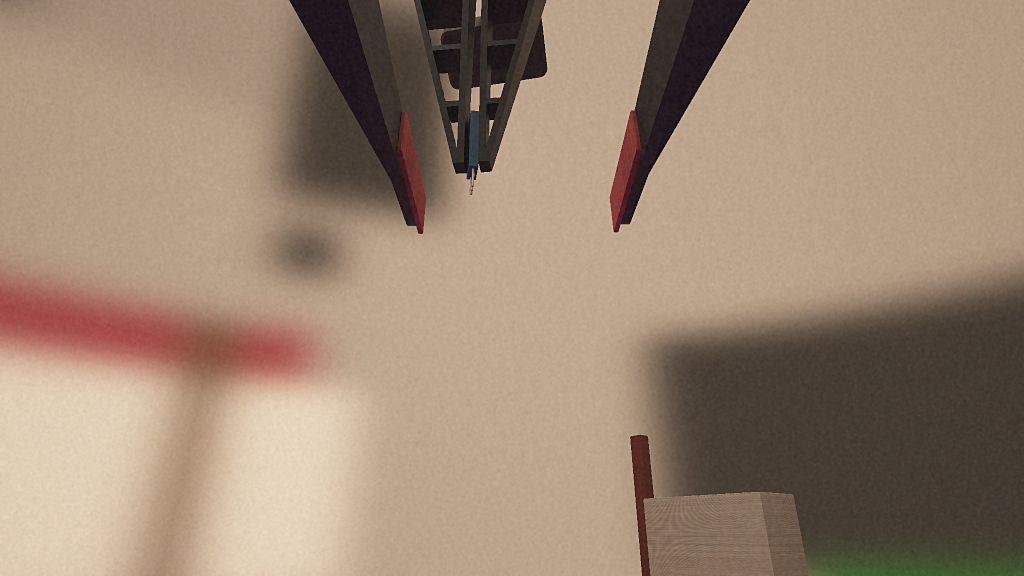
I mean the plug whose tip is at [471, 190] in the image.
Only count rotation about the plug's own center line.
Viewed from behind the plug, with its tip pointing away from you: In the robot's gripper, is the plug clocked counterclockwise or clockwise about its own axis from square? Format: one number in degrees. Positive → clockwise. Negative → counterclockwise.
-15.8

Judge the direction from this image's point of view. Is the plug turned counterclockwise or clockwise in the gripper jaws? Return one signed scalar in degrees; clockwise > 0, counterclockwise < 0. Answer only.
15.8
